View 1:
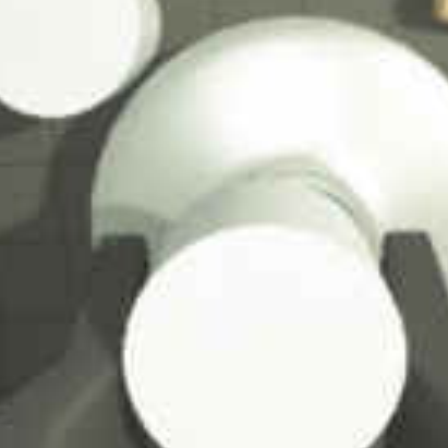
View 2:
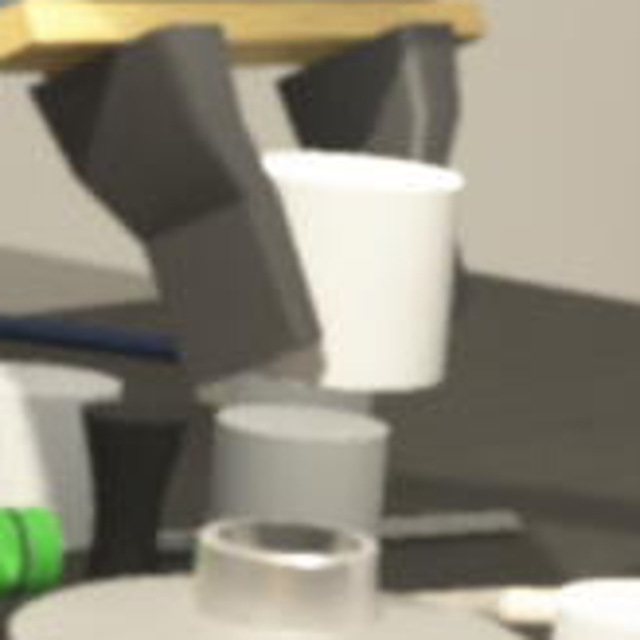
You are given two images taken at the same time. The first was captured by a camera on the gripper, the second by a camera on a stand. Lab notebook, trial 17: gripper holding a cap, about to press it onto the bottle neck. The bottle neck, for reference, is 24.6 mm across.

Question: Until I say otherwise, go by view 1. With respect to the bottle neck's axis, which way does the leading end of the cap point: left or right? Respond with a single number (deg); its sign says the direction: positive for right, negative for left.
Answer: -1
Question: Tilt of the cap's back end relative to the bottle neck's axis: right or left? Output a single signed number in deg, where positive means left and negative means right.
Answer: -1
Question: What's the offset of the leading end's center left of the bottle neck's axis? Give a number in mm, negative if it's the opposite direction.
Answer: 6
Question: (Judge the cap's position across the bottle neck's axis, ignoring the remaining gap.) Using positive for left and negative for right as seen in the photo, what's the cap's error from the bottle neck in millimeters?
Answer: +6 mm
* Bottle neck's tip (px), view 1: (300, 248)
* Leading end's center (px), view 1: (264, 286)
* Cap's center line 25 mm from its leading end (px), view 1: (265, 355)
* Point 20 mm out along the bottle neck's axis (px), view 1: (305, 285)
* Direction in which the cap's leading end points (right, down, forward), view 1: [-0.01, -0.31, 0.95]
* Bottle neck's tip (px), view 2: (289, 538)
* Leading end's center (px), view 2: (334, 368)
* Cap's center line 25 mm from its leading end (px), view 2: (351, 188)
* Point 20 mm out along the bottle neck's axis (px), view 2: (302, 394)
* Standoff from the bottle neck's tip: 23 mm
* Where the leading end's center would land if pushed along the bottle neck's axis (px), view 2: (319, 534)
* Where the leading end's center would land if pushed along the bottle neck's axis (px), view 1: (265, 242)
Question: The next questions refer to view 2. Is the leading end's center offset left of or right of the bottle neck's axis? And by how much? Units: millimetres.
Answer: Right, 4 mm
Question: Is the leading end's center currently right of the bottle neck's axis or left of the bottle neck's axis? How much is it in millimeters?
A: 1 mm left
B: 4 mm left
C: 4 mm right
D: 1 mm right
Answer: C
